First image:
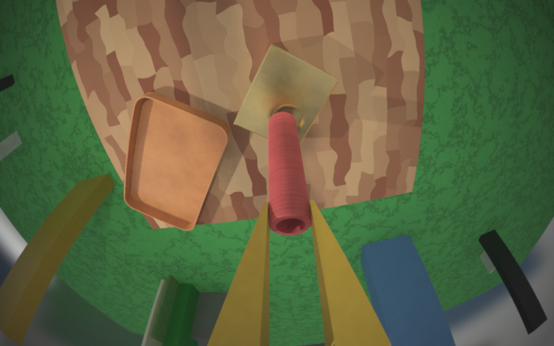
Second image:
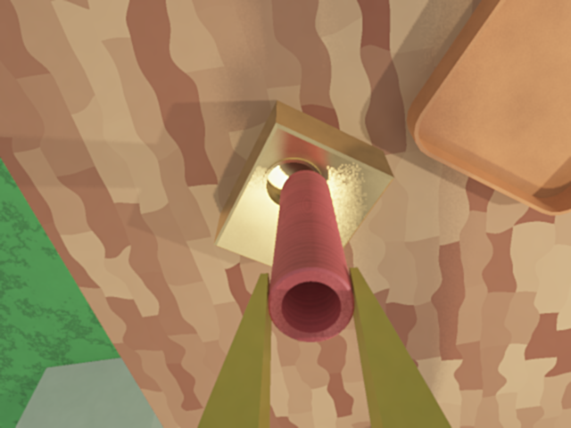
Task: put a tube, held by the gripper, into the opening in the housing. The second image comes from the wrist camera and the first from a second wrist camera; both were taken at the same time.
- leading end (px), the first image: (282, 123)

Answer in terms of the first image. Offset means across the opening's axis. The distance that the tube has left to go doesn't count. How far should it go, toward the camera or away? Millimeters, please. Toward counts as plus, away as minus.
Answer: -1.2 mm

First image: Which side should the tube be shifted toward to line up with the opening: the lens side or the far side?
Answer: the far side
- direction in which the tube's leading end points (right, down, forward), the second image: [0.03, -0.35, 0.94]
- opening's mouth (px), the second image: (292, 186)

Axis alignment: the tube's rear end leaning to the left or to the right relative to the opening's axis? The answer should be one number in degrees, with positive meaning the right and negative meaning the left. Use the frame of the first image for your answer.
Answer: 0.2

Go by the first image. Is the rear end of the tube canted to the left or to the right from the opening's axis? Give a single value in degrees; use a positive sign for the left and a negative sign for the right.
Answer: -0.2

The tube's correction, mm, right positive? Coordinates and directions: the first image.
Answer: 7.3 mm

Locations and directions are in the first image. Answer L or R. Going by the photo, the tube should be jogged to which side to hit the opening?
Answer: R
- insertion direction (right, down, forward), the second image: [0.00, -0.55, 0.83]
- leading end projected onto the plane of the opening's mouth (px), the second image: (304, 187)

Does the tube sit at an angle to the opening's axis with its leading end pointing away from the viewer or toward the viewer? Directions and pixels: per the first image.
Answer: toward

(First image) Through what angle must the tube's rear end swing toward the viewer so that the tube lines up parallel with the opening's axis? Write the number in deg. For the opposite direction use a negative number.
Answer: 13.1
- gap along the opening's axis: 8.7 mm
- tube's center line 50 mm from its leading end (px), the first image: (284, 154)
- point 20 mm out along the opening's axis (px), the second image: (293, 203)
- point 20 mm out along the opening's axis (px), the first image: (289, 127)
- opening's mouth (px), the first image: (288, 121)
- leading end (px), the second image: (305, 194)
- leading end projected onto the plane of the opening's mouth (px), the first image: (281, 120)
